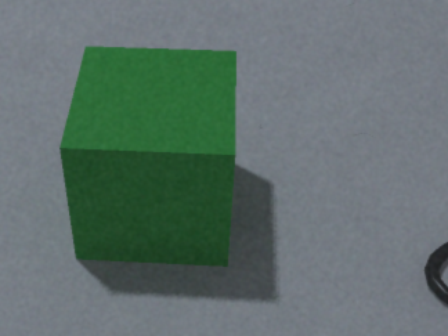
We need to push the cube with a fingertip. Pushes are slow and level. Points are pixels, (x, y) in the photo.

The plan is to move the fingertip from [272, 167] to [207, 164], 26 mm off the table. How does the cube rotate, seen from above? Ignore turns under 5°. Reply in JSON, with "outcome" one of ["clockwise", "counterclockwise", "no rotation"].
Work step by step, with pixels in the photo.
In the photo, it goes mostly left.
The center of mass is at [155, 155]. Projected to the push's height, it's at [156, 162].
The push's line passes through the center of mass.
Pushing left, through the center of mass, slides it with almost no turn.
Answer: {"outcome": "no rotation"}
